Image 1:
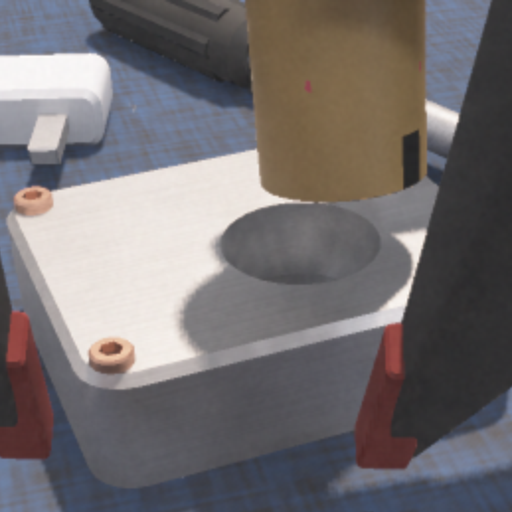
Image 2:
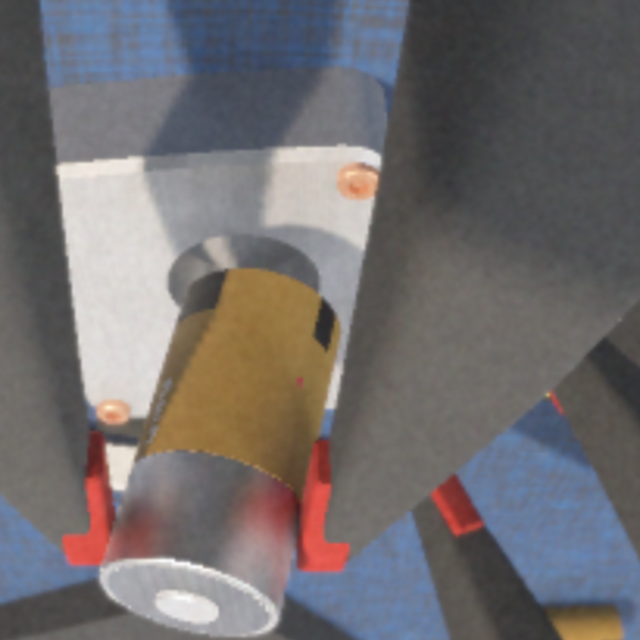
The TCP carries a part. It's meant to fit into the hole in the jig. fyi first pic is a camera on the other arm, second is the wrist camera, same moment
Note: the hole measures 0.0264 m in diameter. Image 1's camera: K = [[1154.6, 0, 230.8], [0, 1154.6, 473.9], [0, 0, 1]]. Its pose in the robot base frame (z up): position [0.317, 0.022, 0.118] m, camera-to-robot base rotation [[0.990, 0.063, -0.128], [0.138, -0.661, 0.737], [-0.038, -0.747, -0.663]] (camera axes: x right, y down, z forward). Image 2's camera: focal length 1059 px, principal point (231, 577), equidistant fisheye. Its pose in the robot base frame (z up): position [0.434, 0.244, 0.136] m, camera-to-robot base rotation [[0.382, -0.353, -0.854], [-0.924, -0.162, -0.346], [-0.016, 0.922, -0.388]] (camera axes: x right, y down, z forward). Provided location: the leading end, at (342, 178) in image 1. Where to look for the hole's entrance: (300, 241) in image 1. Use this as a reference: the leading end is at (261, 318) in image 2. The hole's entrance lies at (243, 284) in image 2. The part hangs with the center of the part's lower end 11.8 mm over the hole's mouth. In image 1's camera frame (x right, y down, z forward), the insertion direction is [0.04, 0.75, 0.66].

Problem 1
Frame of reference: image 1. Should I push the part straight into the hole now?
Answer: Not yet. Tilt the part's tail end 4° to the right and 11° toward the viewer, pivoting on its leading end. Move the part 7 mm to the left and 1 mm away from the viewer. Then slide it straight in.

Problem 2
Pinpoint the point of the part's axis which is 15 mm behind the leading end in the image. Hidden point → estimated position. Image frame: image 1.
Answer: (338, 79)

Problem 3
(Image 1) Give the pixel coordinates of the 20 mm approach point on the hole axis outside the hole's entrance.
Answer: (300, 126)

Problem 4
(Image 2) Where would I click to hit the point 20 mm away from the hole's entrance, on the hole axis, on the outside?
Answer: (242, 381)

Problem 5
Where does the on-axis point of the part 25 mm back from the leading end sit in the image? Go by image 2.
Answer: (227, 449)

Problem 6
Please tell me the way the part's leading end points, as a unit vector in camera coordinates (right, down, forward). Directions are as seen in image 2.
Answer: [0.22, -0.90, 0.37]

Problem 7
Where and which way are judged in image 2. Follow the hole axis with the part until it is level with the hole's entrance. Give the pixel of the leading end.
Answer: (261, 262)

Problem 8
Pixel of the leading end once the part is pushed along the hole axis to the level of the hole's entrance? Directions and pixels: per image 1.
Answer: (341, 244)

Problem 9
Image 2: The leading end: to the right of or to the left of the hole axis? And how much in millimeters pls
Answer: 3 mm right

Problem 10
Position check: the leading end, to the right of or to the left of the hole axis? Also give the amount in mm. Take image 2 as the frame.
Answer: 3 mm right
